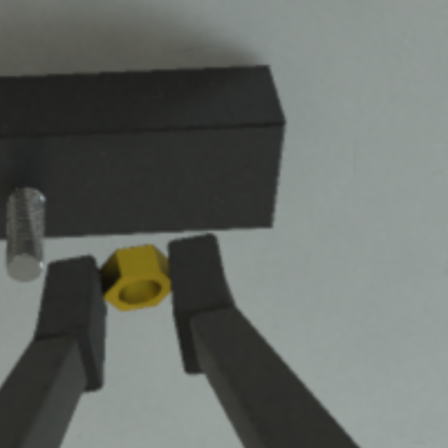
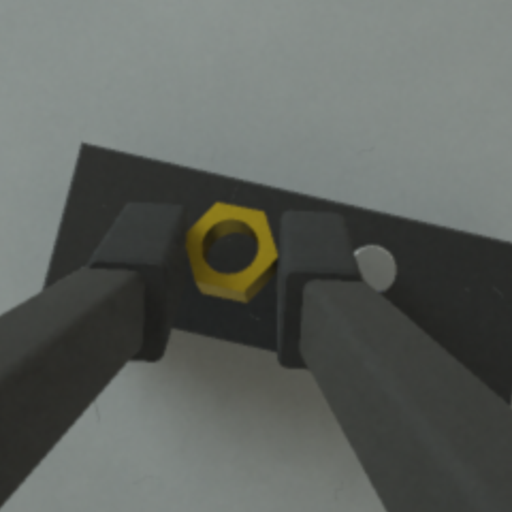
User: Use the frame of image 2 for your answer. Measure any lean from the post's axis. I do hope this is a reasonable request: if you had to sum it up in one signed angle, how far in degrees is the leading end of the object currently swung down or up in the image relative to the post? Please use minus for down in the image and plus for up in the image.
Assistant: -14°
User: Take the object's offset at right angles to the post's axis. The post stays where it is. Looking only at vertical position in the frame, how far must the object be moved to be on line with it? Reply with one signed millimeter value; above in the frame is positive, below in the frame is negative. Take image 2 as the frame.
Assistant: -1.5 mm
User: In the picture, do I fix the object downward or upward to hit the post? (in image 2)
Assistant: Fix it downward in the picture.
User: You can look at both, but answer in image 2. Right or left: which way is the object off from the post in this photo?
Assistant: It's off to the left.
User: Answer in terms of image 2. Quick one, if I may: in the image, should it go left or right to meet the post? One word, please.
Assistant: right
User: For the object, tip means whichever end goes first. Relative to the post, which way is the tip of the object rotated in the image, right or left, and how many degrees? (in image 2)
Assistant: Right, 5 degrees
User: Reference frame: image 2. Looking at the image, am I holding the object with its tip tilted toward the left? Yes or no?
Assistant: No
